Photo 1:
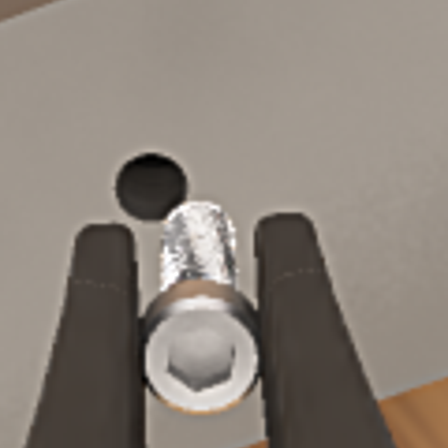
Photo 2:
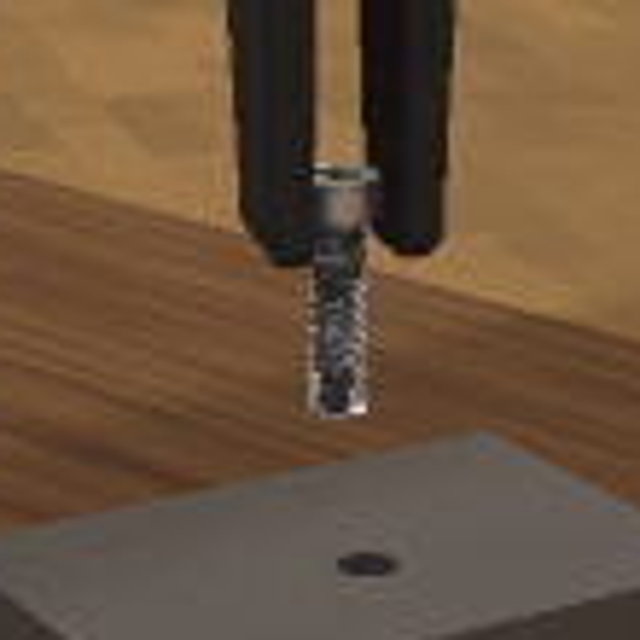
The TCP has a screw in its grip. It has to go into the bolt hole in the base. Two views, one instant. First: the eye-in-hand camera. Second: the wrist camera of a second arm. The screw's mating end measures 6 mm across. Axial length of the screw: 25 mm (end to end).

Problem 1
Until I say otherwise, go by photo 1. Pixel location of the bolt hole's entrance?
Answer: x=151, y=188

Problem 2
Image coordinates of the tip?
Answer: x=198, y=233

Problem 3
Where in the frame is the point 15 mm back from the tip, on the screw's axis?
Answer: x=199, y=305

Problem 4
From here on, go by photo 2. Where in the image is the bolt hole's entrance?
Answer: x=367, y=564

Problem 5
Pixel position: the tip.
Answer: x=336, y=408

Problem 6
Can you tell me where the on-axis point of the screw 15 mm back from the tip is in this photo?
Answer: x=337, y=268

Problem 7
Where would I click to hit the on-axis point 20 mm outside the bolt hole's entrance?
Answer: x=369, y=384

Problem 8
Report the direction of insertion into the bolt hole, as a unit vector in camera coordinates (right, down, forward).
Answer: [-0.01, 0.97, 0.24]

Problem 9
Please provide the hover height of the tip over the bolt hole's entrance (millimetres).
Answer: 18.6

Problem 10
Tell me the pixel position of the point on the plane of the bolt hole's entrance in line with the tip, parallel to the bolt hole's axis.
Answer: x=334, y=577

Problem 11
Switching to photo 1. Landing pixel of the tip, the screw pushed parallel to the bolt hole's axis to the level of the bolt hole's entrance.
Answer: x=197, y=158

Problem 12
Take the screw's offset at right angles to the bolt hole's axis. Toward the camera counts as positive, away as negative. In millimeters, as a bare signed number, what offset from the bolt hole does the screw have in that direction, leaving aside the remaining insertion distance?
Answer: 2.9

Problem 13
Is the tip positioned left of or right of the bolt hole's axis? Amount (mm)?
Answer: 4.1 mm right

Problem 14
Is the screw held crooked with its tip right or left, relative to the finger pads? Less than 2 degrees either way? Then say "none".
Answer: none
